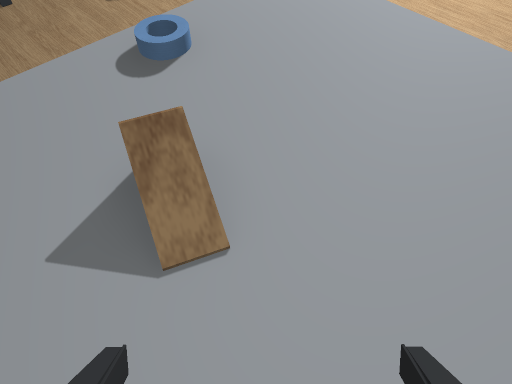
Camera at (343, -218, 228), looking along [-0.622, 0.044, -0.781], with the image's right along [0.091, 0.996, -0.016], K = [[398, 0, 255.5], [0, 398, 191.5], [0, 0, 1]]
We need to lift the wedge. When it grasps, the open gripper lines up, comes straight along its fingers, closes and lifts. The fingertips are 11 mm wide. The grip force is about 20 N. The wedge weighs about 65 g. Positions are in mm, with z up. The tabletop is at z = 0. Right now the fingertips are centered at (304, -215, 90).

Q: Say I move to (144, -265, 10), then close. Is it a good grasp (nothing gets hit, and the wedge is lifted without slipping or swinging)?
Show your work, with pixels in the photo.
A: Open fingertips: (111, 172) and (234, 171)
Their height above the table: 10 mm
Way in: clear.
The fingers overlap it by 33 mm from their tips.
Width at the pads: 57 mm
Once gripped, the pads press on it about 5° from head-on.
Weight: about 65 g
Center of mass: (170, 176)
The pads can hold that.
Answer: Yes.

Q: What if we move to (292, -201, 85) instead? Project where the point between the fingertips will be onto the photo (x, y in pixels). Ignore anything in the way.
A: (298, 323)

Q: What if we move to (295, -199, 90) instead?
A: (306, 328)

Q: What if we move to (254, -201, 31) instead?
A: (279, 292)
